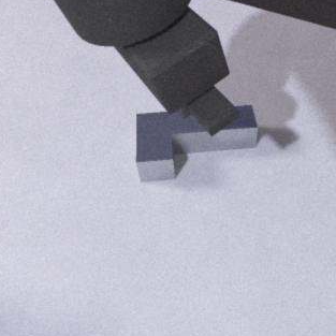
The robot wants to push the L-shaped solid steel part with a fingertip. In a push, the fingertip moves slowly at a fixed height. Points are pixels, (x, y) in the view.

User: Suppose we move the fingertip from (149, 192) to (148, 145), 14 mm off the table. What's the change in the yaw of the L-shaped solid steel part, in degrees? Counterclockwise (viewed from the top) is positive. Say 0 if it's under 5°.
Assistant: -24
